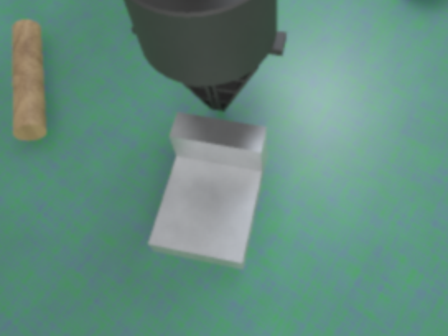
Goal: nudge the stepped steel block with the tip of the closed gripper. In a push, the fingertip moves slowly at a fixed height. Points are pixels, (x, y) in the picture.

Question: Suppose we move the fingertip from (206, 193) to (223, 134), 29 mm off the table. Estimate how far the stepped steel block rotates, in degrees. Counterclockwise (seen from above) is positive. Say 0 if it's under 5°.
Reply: 0

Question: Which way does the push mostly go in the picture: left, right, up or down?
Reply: up
